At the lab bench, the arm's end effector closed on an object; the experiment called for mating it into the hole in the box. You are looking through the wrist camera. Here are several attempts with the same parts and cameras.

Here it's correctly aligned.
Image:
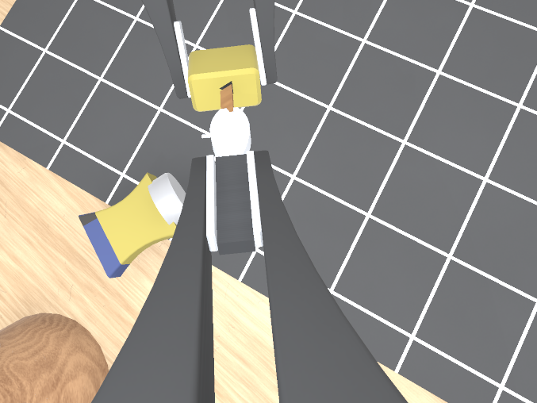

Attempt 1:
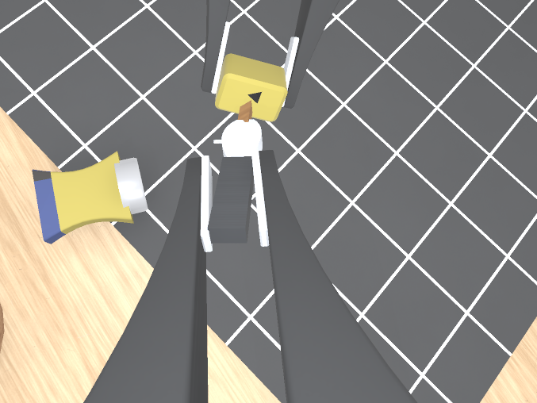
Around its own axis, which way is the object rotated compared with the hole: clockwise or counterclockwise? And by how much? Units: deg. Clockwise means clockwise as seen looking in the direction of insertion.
22° counterclockwise
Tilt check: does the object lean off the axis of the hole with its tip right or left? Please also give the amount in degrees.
4° right
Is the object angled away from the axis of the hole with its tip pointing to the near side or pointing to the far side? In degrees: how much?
6° to the far side

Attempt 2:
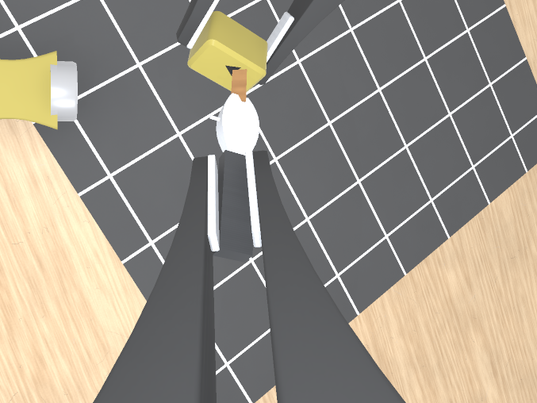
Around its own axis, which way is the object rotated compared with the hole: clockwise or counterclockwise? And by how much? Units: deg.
13° counterclockwise
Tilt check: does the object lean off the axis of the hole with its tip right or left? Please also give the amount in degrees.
3° left
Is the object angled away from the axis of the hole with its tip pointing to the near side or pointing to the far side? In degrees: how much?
1° to the near side

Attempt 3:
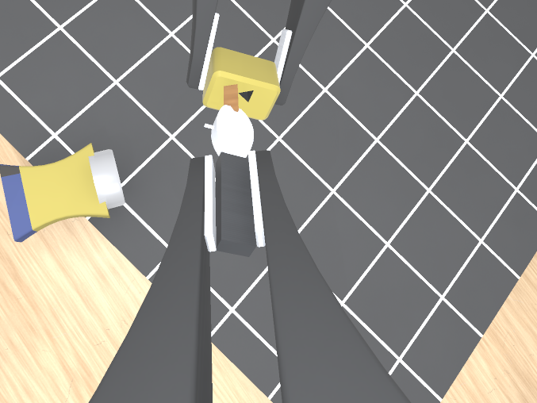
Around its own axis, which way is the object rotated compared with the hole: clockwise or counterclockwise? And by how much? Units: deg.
2° clockwise
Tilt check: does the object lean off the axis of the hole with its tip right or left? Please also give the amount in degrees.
1° right
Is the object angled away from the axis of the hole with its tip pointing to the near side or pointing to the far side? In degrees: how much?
1° to the near side

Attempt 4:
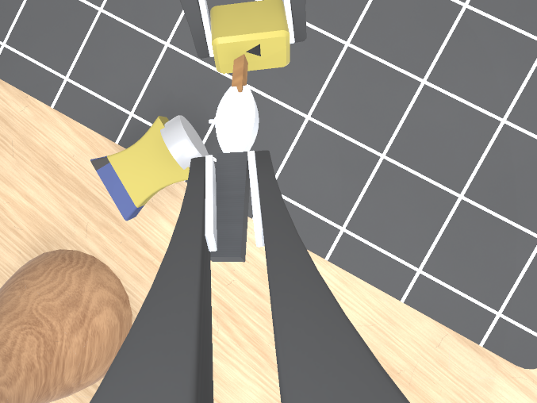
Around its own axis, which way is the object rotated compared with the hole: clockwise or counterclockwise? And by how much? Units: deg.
10° counterclockwise
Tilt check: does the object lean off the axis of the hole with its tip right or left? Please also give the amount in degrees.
8° right
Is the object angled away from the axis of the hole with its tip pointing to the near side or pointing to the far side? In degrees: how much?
7° to the near side

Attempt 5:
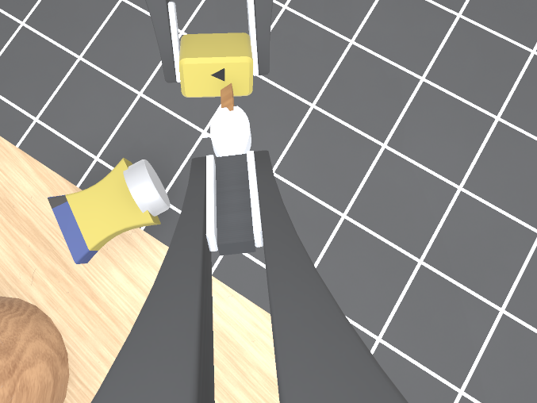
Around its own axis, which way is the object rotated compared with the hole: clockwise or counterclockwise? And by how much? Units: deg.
7° counterclockwise
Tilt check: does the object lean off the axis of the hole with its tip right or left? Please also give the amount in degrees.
0°
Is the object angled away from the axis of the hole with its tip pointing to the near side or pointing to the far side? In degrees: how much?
0°

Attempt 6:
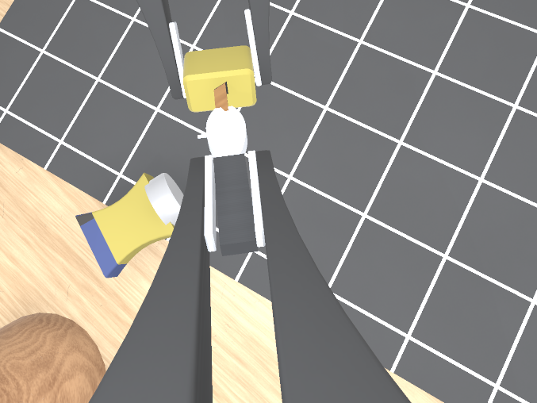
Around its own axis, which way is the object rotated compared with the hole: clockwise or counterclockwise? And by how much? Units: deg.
0°
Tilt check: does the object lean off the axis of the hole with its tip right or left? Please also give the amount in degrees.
2° left
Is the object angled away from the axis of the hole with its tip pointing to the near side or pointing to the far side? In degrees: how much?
1° to the near side

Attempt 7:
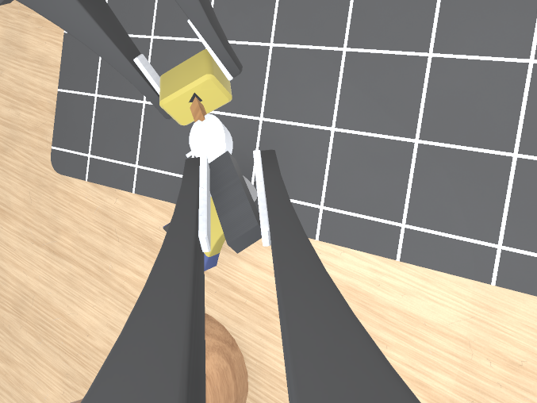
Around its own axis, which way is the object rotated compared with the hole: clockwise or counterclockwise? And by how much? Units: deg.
2° clockwise
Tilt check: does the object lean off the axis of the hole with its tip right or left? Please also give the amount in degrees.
9° left
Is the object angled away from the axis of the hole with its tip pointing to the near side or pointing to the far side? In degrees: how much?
10° to the far side
